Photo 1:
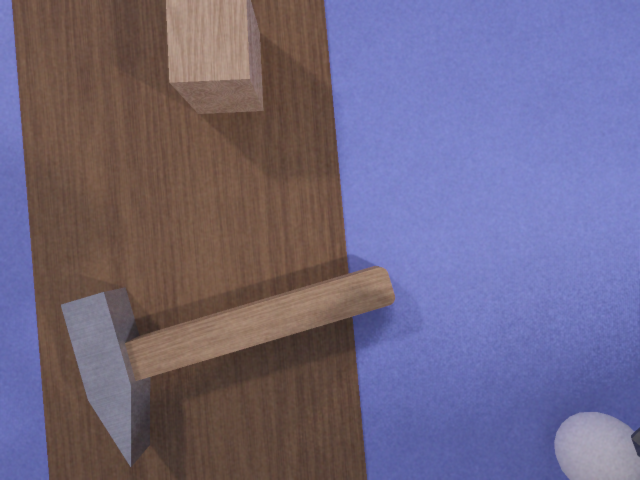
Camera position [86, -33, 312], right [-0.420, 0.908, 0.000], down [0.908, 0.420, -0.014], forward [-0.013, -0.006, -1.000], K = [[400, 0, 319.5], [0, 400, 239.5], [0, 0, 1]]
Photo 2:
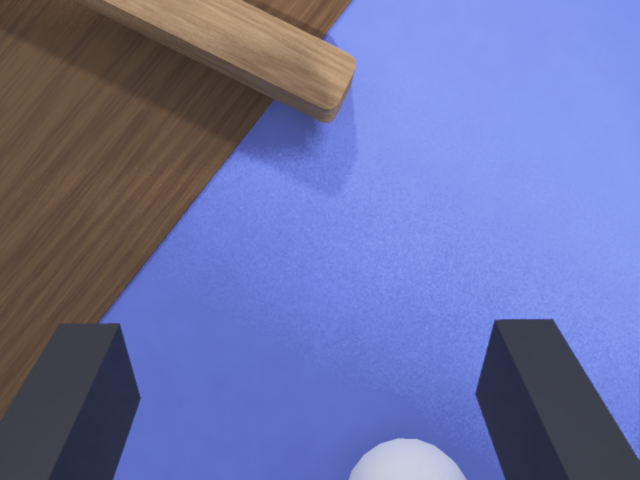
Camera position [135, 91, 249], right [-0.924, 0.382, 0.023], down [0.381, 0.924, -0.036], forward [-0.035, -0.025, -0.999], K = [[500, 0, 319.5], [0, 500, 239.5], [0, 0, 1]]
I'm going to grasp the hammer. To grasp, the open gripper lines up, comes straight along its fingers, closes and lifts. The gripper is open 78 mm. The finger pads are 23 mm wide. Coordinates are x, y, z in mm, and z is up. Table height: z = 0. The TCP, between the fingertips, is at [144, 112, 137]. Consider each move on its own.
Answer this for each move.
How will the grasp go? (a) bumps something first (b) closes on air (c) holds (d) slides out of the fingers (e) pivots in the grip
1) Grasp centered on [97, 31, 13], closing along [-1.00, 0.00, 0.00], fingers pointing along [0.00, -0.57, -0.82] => d
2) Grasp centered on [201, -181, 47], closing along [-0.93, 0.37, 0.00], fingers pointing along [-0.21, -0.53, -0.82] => b
